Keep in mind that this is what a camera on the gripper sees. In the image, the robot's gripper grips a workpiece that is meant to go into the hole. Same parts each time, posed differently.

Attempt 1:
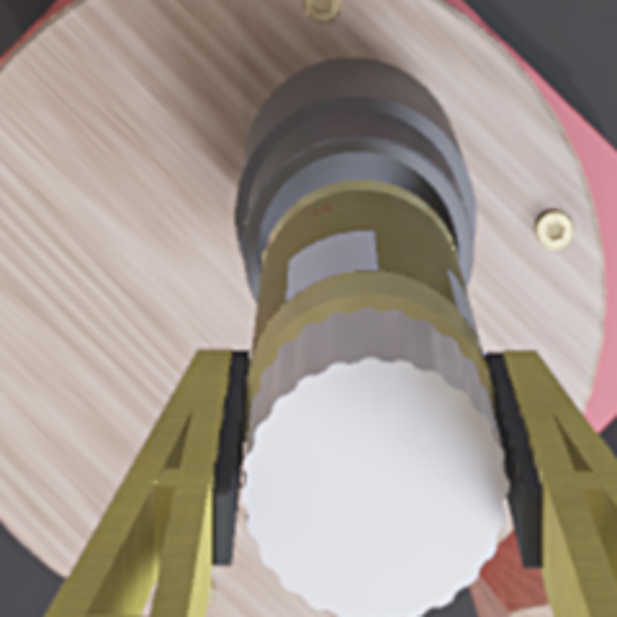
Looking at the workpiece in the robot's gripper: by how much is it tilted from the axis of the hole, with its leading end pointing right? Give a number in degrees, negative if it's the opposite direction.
0.0
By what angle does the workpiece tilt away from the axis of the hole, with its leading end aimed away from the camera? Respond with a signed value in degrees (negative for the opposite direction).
0.0
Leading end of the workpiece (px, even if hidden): (359, 273)
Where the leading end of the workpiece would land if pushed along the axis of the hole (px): (358, 252)
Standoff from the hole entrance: 7.8 mm

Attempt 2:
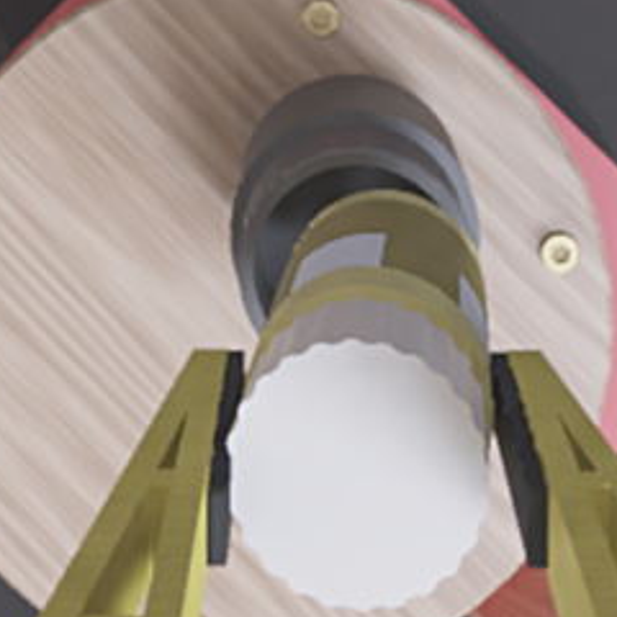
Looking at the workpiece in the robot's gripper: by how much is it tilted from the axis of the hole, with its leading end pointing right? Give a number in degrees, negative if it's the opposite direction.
+5.3
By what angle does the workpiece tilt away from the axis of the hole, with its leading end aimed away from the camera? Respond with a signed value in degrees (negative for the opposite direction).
+1.7
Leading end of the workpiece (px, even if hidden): (386, 286)
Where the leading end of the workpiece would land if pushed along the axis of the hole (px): (386, 283)
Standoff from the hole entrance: 1.2 mm

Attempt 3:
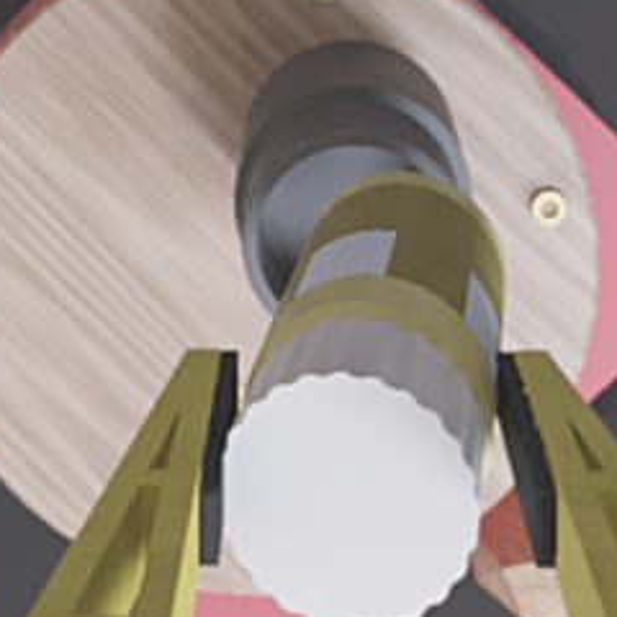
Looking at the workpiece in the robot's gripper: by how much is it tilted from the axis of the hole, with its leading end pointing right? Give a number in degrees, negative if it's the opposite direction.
+9.2
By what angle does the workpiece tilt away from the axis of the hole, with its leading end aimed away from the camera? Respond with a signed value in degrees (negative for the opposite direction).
+1.3
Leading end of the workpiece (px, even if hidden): (407, 263)
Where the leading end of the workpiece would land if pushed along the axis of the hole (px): (402, 229)
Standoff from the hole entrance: 11.2 mm

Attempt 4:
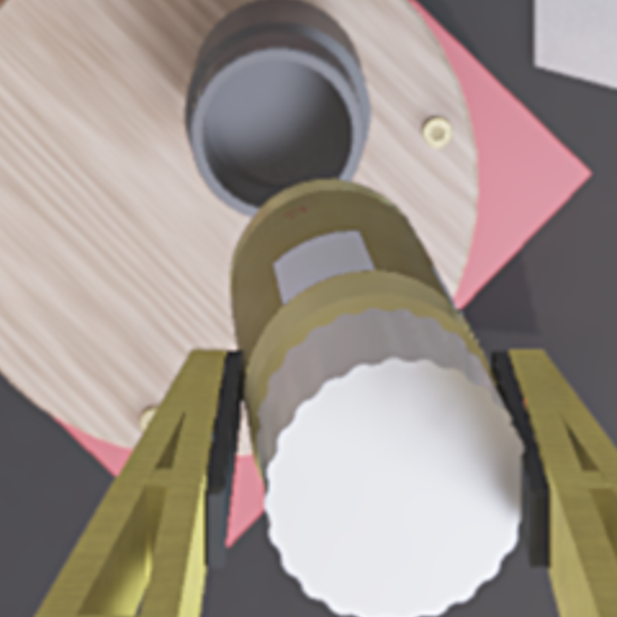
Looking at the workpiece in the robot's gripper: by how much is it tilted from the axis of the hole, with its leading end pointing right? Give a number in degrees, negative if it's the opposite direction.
-5.0
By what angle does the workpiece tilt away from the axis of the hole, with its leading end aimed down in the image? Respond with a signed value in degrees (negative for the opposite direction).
-0.1
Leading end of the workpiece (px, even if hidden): (326, 272)
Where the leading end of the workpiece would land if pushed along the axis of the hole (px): (313, 130)
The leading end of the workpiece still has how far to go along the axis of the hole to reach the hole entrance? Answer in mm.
Unclear when looking along the axis: probably 48 to 76 mm. A side view would settle it.

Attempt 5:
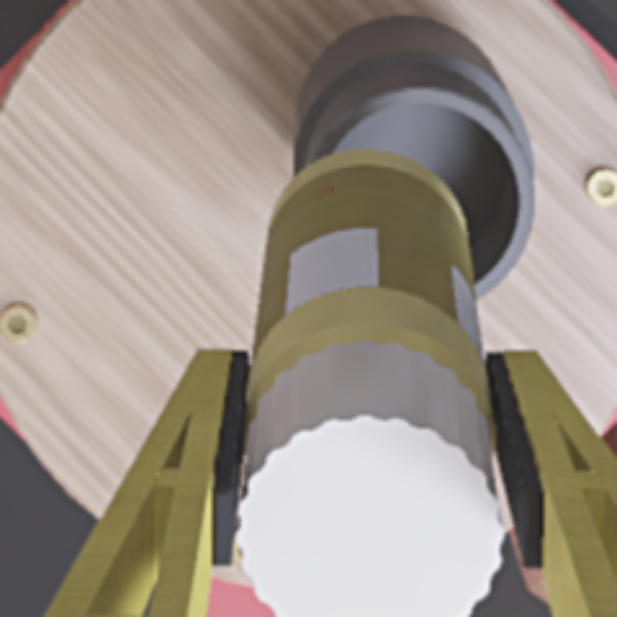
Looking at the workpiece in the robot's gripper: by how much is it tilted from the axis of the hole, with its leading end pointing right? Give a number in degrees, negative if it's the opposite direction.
+2.8
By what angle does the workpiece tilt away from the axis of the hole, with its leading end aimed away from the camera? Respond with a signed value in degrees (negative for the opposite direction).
-9.3
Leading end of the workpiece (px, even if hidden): (366, 234)
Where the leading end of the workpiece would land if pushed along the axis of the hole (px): (364, 210)
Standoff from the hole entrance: 9.5 mm

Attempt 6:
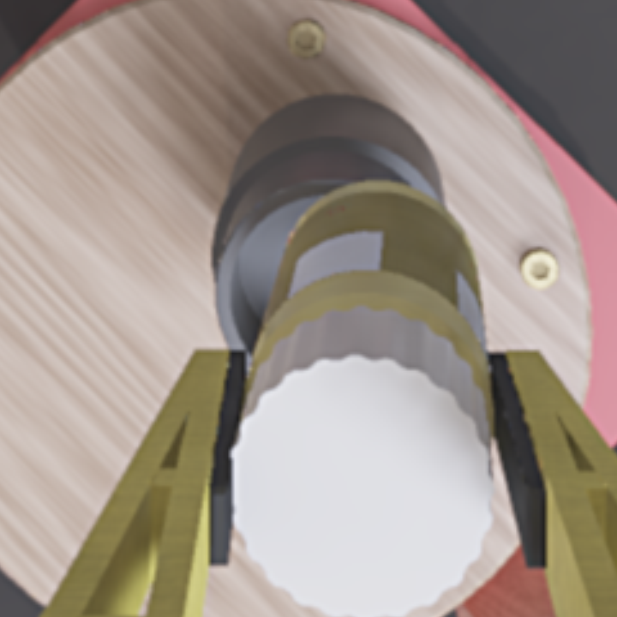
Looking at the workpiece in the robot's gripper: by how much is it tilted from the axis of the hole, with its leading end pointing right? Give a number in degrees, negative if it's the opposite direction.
+2.4
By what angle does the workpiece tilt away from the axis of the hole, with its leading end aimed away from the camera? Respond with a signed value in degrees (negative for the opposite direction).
+0.2
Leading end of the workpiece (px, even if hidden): (379, 274)
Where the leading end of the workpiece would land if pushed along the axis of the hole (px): (379, 255)
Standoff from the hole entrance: 7.2 mm

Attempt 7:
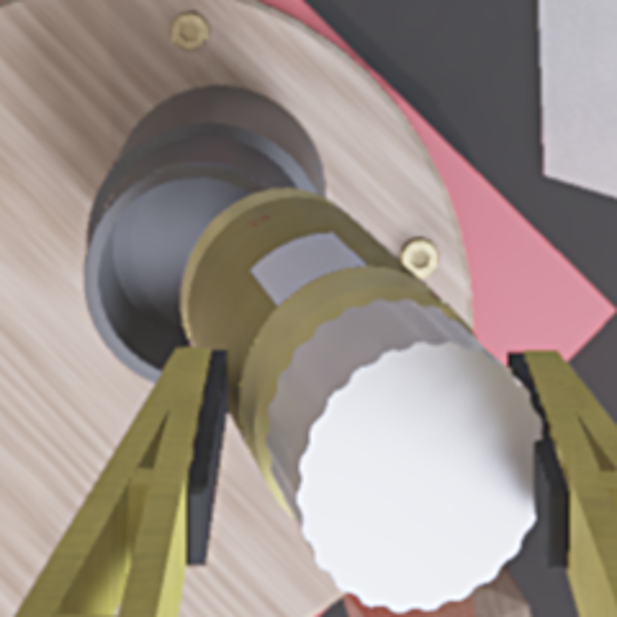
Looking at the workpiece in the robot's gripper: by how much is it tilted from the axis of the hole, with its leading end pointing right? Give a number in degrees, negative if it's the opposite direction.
-16.0
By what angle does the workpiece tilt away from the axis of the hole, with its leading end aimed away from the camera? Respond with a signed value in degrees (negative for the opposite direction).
+3.5
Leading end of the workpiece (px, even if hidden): (275, 284)
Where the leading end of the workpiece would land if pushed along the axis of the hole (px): (278, 258)
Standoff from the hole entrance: 10.0 mm

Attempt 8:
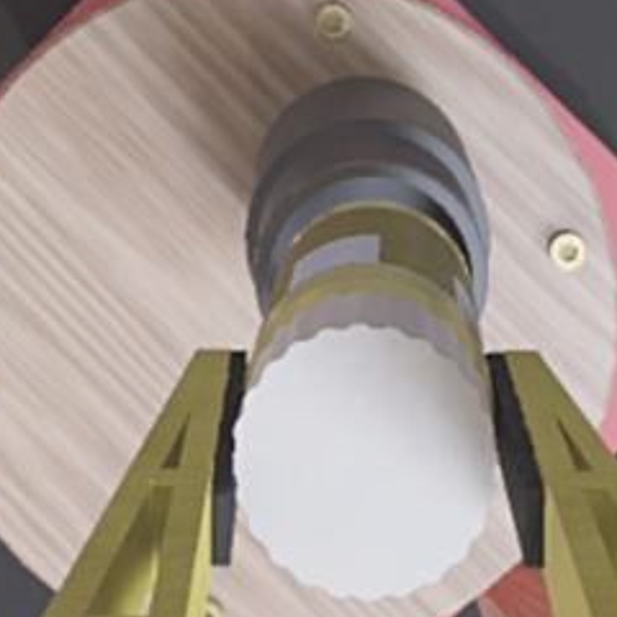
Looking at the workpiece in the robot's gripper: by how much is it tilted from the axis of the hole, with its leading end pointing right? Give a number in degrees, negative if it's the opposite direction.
+2.4
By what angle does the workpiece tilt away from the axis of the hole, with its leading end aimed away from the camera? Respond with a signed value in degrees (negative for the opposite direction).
+6.2
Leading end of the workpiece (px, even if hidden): (373, 297)
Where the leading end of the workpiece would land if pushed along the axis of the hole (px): (372, 283)
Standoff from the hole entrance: 5.0 mm
